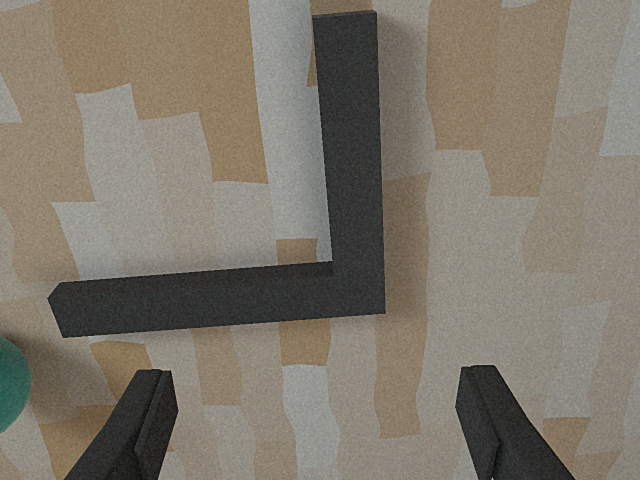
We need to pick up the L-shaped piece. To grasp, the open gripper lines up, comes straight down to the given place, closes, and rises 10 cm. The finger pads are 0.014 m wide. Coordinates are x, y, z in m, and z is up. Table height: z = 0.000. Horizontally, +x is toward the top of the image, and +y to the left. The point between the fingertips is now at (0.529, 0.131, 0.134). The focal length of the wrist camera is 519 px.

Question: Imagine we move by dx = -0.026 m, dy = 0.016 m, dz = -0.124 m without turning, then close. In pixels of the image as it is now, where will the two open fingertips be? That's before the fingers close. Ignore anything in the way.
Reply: (209, 246) and (356, 245)

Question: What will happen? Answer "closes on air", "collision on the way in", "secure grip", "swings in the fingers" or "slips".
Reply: collision on the way in
